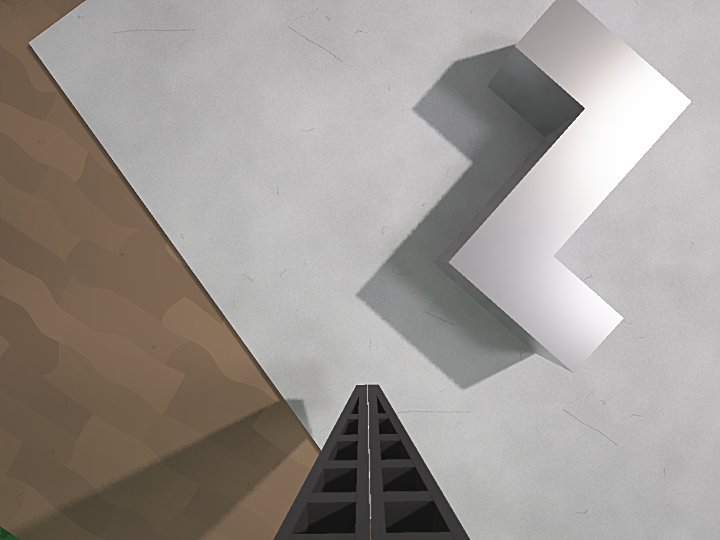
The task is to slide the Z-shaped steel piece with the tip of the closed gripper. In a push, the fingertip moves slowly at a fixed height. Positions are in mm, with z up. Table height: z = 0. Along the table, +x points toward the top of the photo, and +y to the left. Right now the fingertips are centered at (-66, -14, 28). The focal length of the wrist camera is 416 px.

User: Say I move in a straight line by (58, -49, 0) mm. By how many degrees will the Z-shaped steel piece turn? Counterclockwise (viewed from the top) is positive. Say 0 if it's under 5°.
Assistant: 0
